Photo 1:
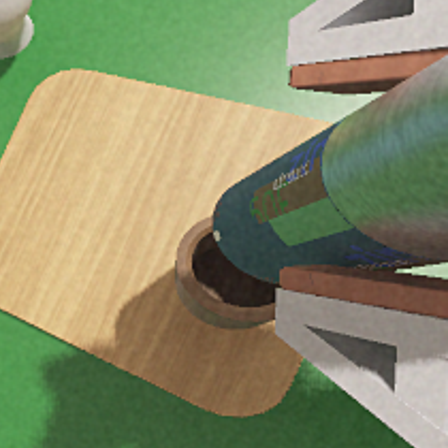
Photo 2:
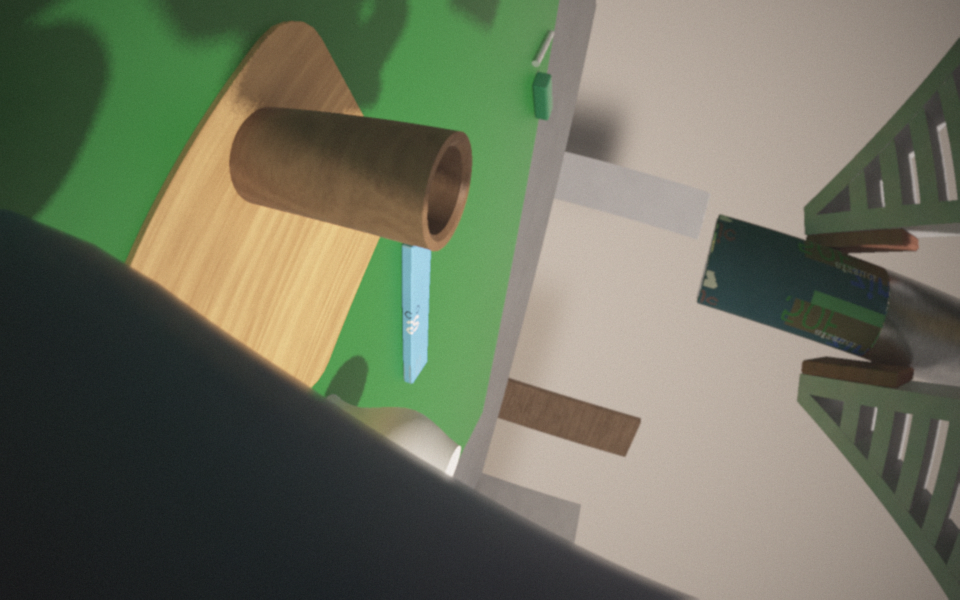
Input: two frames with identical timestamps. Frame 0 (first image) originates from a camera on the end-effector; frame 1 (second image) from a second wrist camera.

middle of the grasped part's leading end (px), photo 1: [278, 228]
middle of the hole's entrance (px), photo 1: [242, 265]
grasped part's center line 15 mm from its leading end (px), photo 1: [342, 205]
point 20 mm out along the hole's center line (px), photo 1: [254, 249]
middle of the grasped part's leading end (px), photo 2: [706, 258]
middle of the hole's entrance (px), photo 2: [449, 191]
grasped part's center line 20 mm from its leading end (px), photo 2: [823, 295]
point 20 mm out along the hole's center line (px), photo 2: [568, 221]
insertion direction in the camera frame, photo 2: [-0.94, -0.28, 0.21]
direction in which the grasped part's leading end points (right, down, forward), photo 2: [-0.86, -0.28, 0.43]
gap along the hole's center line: 42.5 mm
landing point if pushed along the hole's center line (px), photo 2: [449, 187]
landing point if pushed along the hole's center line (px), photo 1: [246, 268]
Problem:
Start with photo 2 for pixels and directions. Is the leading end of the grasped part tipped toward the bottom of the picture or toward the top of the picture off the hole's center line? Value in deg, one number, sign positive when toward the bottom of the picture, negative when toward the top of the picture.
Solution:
1.5
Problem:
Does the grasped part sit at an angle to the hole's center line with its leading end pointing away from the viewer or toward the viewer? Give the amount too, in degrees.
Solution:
13.3 degrees away
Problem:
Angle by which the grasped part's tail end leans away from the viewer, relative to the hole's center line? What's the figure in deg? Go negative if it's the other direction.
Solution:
-13.3
